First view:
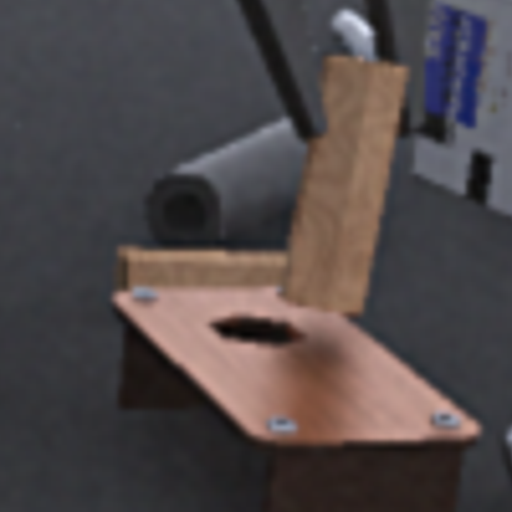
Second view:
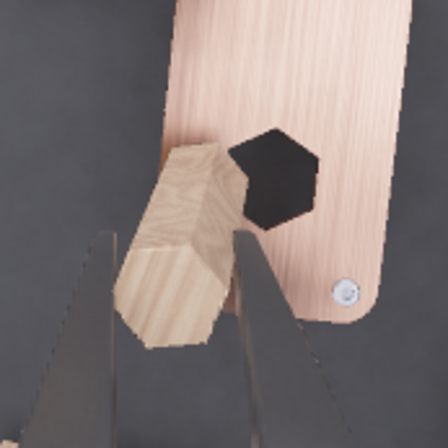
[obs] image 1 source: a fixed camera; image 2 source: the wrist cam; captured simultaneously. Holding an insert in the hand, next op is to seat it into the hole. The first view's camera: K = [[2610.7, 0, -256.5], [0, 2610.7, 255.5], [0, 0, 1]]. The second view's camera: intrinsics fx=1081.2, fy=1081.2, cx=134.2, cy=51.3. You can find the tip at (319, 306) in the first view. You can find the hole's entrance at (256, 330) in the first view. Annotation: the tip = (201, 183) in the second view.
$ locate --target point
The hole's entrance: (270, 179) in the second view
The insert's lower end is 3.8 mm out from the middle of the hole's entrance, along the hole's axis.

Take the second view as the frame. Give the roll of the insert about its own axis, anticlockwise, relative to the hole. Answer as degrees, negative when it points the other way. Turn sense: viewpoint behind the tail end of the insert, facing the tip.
-15
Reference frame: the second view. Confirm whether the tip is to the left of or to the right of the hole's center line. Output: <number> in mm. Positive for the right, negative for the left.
-11.9
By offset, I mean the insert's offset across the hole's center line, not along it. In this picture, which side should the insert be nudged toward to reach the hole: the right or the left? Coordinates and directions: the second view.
It should be nudged toward the right.
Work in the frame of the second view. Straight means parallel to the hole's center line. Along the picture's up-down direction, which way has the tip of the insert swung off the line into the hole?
Upward
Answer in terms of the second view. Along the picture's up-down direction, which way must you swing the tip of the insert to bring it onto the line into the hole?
Downward
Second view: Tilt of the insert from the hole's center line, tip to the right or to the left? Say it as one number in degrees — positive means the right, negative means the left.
9
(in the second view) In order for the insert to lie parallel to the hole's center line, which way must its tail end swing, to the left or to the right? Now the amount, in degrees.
Right, 9°
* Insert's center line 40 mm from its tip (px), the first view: (361, 84)
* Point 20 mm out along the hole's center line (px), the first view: (268, 221)
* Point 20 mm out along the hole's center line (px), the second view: (288, 204)
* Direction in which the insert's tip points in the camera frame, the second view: [0.16, -0.21, 0.96]
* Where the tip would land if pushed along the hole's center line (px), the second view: (200, 178)
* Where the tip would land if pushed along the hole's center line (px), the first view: (317, 326)
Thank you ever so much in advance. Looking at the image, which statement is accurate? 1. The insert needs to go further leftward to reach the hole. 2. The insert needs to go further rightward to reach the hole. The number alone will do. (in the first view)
1
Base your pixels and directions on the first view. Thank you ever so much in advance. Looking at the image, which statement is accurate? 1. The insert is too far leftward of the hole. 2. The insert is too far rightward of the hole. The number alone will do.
2
